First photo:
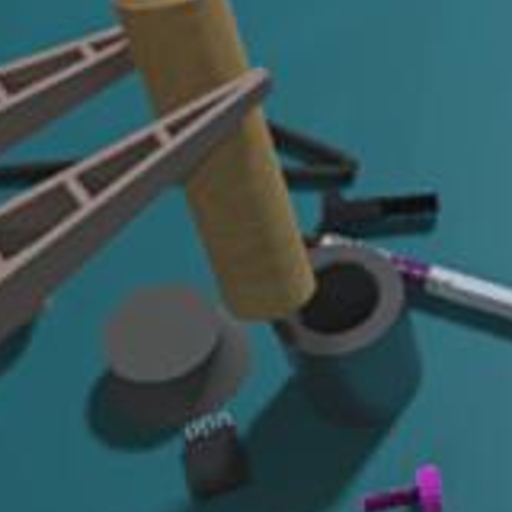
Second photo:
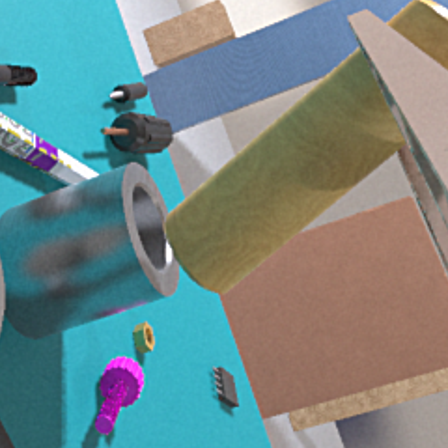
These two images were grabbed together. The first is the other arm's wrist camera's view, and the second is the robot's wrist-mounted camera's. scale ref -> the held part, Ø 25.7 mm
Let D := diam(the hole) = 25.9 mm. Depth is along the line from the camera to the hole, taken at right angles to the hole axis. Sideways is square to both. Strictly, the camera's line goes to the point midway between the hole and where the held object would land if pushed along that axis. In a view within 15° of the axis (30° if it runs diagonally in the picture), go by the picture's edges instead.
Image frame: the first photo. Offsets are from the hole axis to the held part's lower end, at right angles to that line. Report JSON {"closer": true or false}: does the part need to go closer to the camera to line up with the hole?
{"closer": false}
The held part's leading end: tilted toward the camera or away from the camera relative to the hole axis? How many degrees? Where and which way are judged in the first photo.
20° toward
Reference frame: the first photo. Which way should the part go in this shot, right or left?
It should go right.
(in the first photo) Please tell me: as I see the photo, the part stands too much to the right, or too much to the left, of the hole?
Too much to the left
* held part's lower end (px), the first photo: (272, 299)
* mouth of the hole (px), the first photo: (334, 296)
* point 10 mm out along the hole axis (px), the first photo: (327, 276)
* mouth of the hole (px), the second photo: (152, 226)
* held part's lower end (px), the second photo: (192, 255)
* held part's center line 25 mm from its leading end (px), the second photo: (259, 198)
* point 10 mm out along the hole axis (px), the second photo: (181, 215)
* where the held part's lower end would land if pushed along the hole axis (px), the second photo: (149, 270)
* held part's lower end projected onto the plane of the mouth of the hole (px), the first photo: (283, 326)
